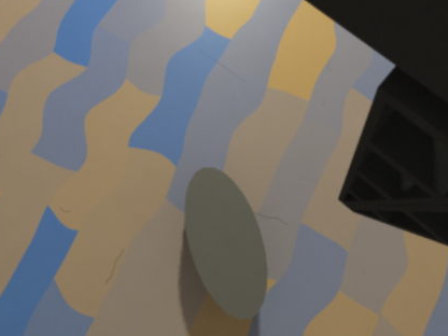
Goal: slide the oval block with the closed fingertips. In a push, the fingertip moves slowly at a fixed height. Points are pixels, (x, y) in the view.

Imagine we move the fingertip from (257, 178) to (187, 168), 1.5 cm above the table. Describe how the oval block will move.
It slides, and turns counterclockwise by about 25° (seen from above).
